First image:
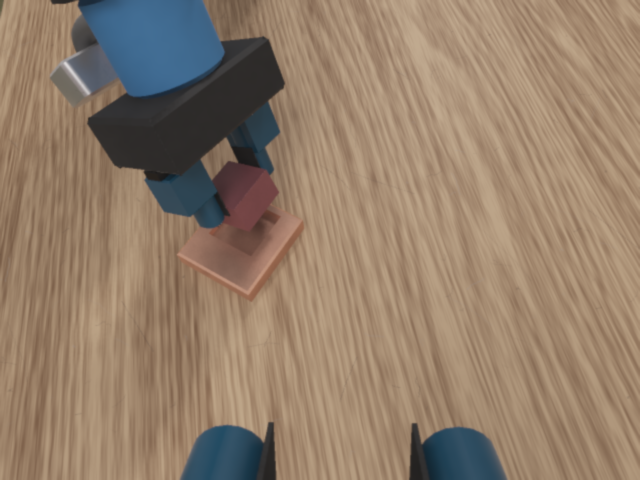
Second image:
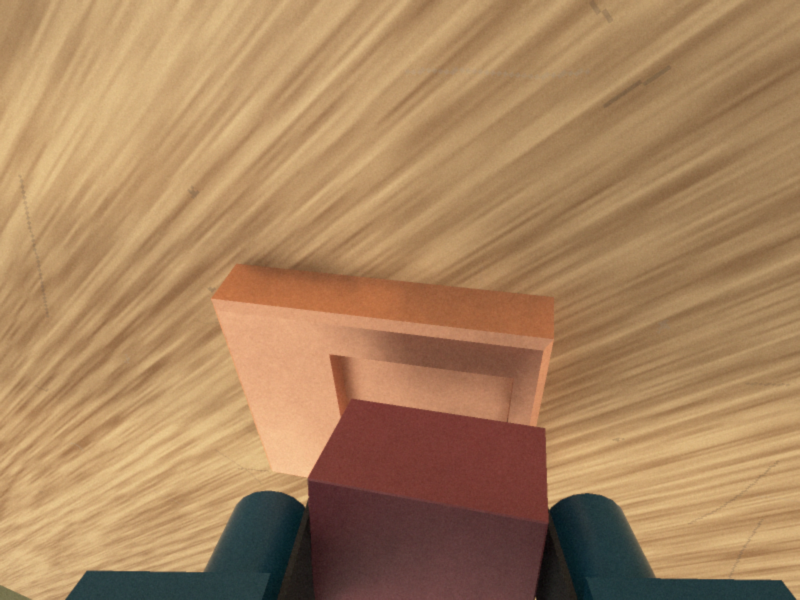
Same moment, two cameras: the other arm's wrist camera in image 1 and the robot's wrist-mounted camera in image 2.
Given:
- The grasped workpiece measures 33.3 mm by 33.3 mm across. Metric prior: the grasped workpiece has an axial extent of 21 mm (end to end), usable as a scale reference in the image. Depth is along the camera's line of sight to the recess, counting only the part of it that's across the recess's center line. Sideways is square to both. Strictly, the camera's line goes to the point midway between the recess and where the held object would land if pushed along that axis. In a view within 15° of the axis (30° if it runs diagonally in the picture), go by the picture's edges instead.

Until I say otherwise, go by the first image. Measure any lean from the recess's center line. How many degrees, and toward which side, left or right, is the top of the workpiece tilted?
11 degrees, left
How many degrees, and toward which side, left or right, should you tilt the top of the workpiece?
11 degrees, right
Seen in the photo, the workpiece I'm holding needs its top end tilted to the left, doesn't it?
No
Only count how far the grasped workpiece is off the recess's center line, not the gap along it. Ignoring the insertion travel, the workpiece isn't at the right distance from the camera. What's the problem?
It's too far from the camera.
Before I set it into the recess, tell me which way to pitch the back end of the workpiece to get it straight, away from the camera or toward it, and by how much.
Toward the camera by 14°
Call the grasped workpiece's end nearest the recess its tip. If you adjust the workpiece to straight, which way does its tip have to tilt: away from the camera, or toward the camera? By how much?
Away from the camera, 14 degrees
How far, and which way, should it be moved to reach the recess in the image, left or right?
4.6 mm left
